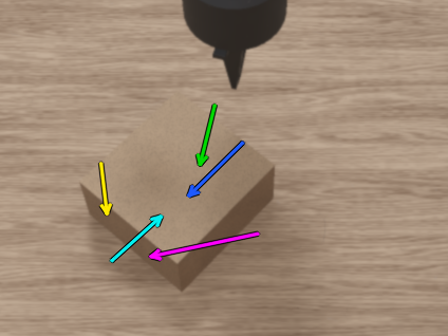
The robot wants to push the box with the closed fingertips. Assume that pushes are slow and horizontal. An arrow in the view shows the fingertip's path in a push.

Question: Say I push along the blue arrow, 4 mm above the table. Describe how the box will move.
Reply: It slides along with almost no turn.
